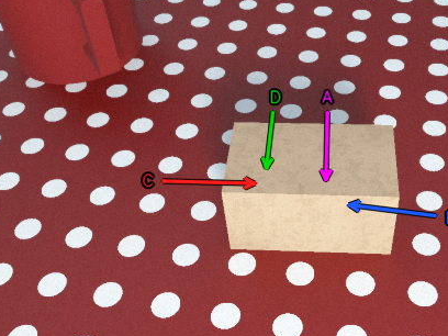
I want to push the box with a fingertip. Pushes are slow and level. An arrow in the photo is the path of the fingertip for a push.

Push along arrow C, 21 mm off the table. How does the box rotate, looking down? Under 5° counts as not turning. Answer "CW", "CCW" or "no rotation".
no rotation
